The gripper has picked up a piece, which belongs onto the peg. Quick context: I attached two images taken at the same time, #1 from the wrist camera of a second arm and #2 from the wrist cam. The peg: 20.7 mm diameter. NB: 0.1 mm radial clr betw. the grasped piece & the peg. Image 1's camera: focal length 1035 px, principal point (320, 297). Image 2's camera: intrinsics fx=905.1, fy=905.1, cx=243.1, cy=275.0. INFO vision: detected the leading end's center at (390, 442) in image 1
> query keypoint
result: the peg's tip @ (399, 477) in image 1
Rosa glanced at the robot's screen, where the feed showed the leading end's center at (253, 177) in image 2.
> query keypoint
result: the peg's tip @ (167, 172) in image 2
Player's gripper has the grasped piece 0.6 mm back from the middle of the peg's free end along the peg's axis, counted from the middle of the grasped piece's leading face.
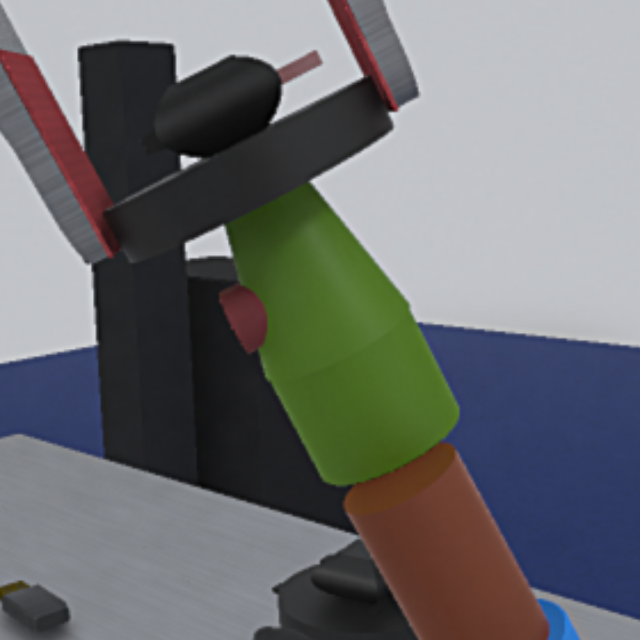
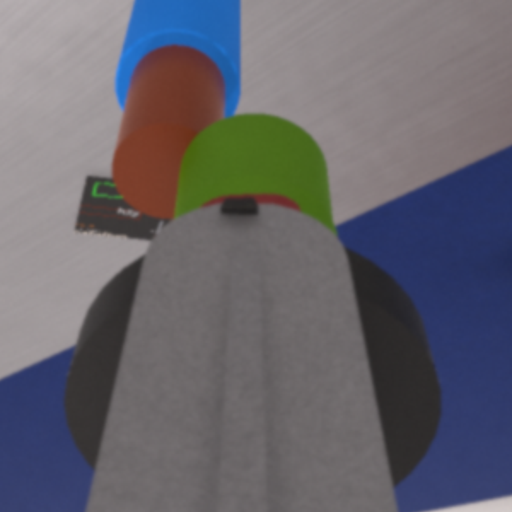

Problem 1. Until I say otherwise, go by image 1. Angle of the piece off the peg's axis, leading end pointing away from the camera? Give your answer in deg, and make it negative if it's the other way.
1
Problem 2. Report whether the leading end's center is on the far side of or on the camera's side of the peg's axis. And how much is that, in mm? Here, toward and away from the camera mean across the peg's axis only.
16.1 mm to the far side
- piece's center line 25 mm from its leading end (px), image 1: (327, 321)
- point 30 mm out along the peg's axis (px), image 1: (312, 319)
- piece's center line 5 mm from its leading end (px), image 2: (253, 192)
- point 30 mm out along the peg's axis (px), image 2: (154, 270)
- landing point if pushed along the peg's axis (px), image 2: (253, 176)
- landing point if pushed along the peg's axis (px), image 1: (392, 445)
